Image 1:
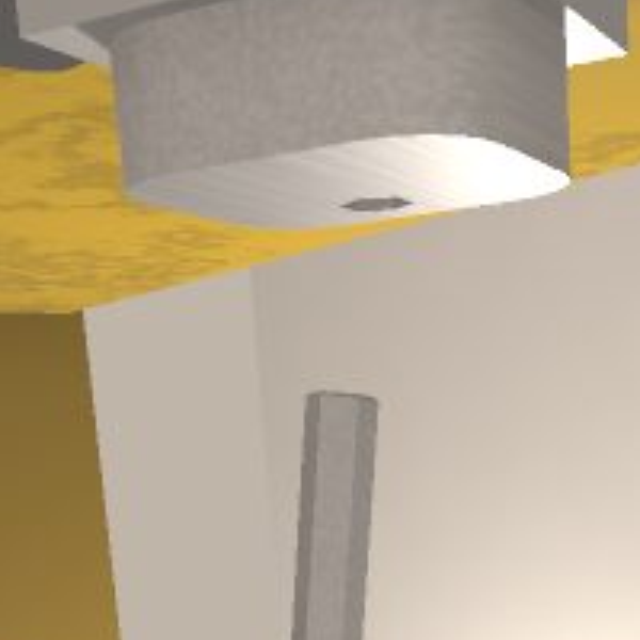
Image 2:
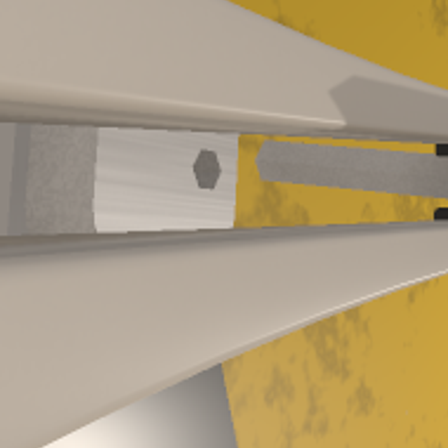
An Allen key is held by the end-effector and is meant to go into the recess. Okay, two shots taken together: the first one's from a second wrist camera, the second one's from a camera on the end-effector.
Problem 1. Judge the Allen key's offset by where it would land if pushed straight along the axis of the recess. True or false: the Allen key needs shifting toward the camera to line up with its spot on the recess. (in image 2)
False
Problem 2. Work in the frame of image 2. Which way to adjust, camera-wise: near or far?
Far.
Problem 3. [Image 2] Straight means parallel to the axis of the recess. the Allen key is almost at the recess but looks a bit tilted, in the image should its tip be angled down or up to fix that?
its tip should be angled down.
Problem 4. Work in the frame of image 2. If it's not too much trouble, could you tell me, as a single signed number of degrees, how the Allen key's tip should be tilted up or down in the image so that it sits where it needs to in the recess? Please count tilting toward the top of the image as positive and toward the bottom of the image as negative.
-6°
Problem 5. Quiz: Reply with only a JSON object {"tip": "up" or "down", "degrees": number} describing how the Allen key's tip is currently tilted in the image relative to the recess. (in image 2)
{"tip": "up", "degrees": 6}
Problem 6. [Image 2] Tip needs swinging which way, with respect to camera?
Toward the camera.
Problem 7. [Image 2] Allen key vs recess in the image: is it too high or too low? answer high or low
high
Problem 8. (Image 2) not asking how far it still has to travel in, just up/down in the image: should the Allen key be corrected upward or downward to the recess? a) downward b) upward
a
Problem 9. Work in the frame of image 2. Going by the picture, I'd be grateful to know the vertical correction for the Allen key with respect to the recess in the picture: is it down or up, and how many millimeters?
Down, 1.6 mm
